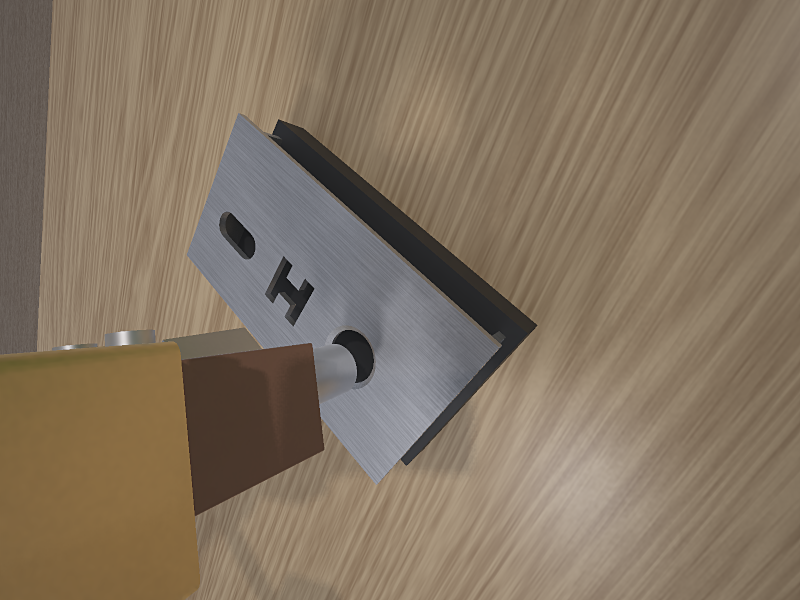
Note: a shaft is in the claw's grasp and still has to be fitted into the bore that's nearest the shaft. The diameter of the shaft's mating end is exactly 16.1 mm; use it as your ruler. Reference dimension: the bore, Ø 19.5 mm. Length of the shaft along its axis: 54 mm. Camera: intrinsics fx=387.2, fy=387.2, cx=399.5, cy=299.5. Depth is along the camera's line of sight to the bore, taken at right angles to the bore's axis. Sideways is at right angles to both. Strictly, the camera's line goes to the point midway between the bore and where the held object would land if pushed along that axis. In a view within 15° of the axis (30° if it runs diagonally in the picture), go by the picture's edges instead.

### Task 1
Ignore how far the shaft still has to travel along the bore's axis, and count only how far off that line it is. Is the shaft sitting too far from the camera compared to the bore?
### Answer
No

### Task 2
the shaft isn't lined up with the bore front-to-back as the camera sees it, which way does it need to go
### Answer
back, away from the camera

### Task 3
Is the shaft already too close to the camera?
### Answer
Yes

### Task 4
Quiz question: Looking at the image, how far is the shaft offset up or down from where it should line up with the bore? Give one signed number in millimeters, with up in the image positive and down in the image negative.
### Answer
-2 mm

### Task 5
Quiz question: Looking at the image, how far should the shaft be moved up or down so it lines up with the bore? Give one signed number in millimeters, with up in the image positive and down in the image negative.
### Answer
+2 mm
